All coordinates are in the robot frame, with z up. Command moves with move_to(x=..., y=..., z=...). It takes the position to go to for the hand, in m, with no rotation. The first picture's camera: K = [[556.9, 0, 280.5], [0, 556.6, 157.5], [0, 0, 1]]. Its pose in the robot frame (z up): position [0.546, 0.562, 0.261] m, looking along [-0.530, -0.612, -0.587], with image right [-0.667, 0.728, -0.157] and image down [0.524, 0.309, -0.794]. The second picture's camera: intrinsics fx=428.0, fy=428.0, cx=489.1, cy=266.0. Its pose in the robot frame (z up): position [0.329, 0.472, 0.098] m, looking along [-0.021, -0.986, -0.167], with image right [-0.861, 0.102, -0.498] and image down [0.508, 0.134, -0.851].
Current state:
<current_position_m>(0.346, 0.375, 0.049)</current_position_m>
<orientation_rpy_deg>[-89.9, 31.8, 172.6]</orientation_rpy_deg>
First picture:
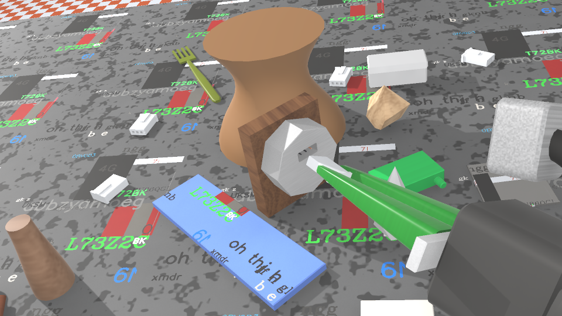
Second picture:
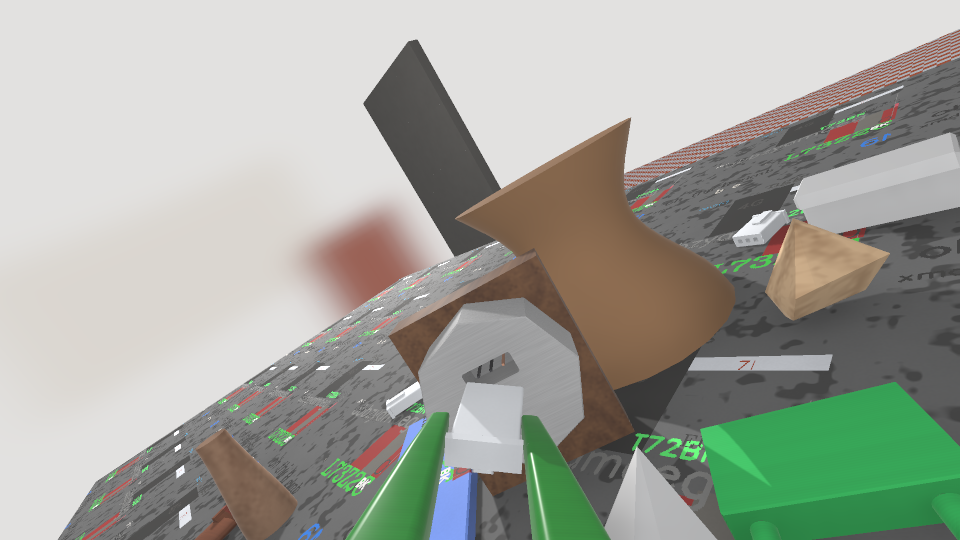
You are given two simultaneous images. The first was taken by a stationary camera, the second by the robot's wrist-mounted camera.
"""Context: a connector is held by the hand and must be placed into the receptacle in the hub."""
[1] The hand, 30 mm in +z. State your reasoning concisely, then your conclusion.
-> Now at (0.346, 0.375, 0.049)
Move by (0.000, 0.000, 0.030)
x: 0.346 + 0.000 = 0.346
y: 0.375 + 0.000 = 0.375
z: 0.049 + 0.030 = 0.079
So: move_to(x=0.346, y=0.375, z=0.079)
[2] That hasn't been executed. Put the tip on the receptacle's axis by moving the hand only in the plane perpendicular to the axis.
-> move_to(x=0.346, y=0.375, z=0.052)
